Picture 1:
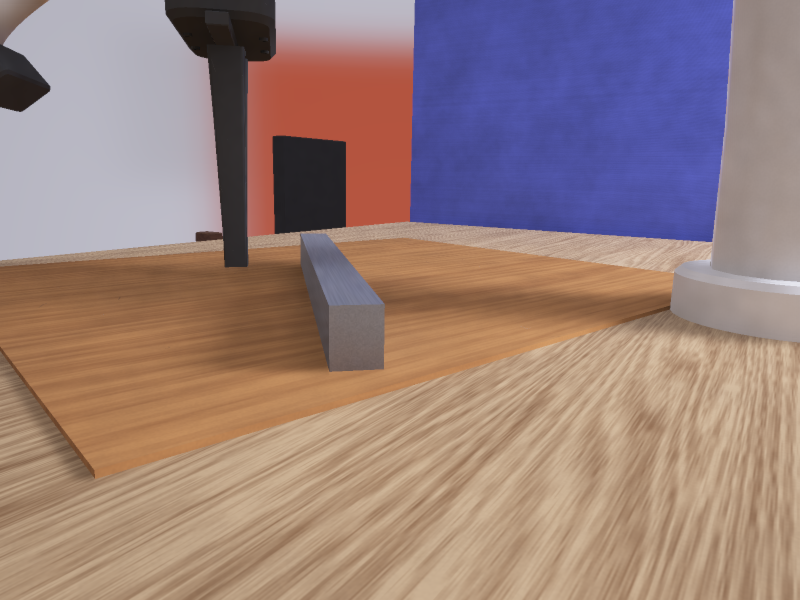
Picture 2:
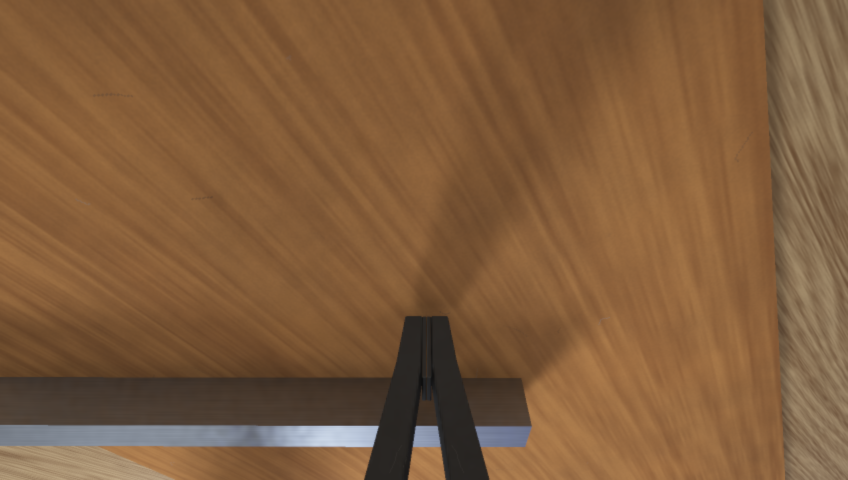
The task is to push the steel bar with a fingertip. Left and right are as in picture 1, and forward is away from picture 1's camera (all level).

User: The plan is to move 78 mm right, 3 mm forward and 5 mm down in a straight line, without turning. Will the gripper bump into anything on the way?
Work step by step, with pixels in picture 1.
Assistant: Path of the gripper's tip: [236, 265] to [366, 275]
Height above the table: 6 mm to 0 mm
After 34 mm, a finger hits the steel bar at [303, 269].
Answer: Yes
